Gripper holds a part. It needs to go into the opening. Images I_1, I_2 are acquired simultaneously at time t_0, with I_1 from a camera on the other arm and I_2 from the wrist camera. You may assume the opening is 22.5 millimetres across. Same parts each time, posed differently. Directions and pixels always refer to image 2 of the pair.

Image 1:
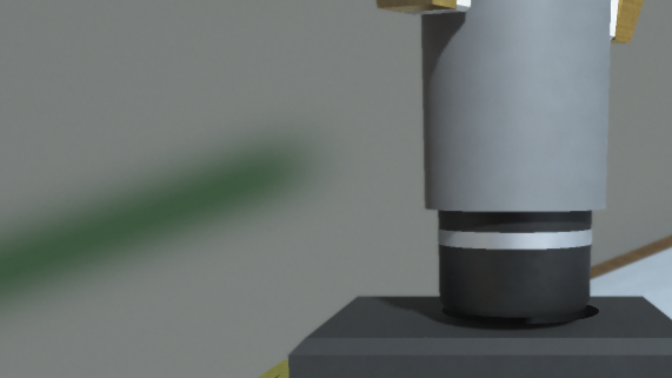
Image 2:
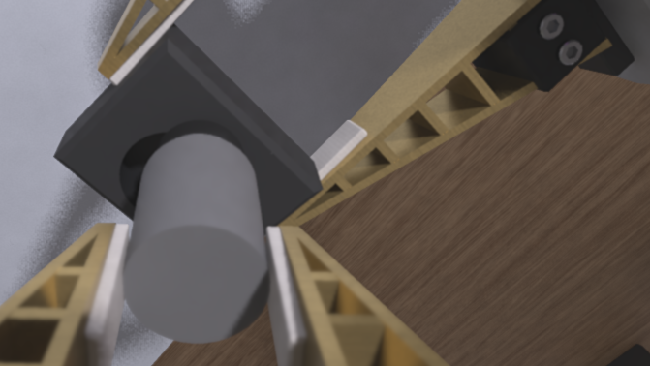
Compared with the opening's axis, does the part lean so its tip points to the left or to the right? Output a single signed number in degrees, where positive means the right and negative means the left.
0
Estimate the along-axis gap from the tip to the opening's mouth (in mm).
2.0

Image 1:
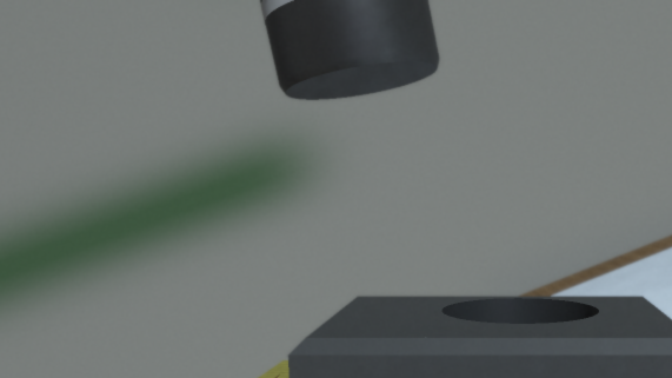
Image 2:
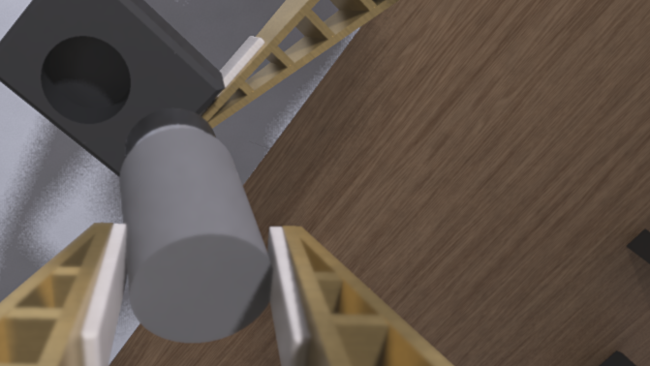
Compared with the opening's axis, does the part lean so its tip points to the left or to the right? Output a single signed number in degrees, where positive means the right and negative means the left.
-9
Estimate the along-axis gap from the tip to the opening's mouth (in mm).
29.9

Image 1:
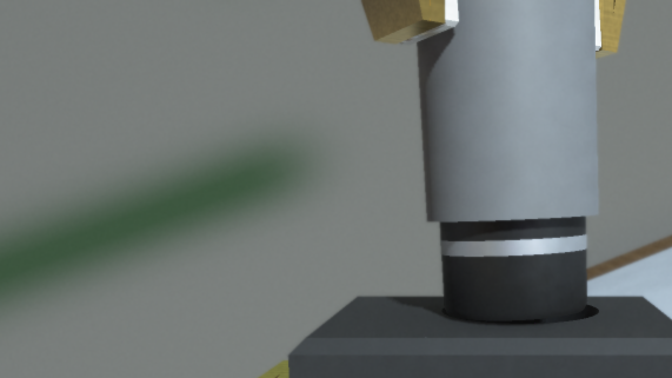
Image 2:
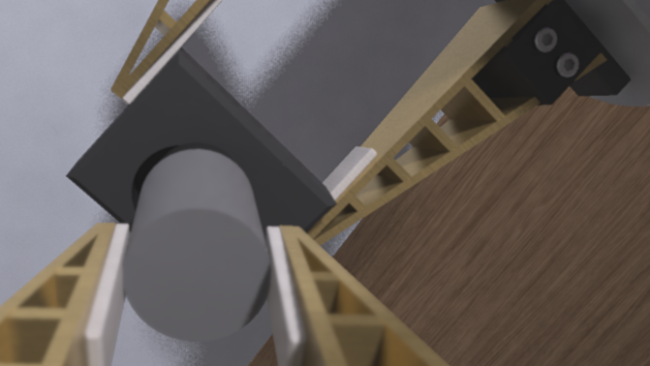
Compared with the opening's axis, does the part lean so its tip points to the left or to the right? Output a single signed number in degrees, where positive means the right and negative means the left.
-1
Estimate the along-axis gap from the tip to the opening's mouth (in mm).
0.6

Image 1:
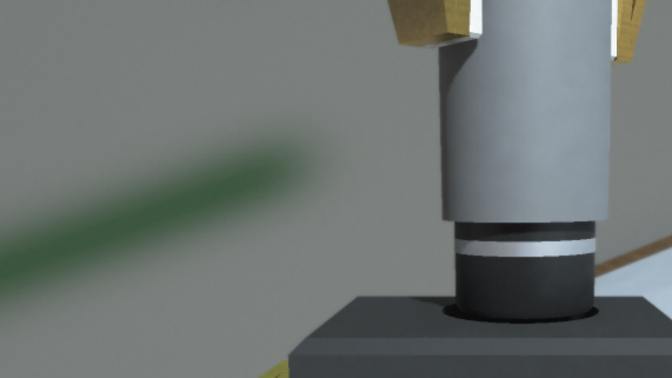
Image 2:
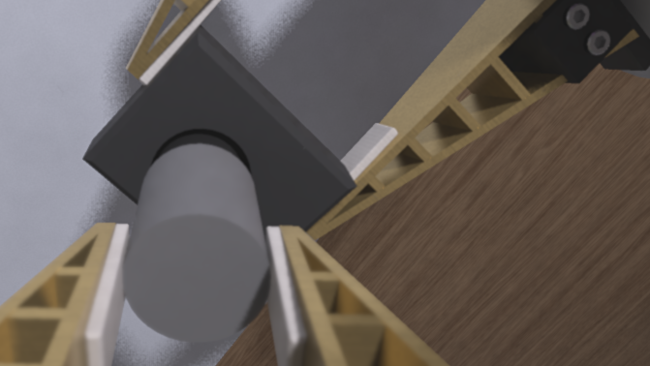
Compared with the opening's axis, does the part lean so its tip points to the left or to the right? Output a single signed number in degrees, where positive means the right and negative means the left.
0
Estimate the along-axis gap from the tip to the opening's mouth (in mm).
0.3
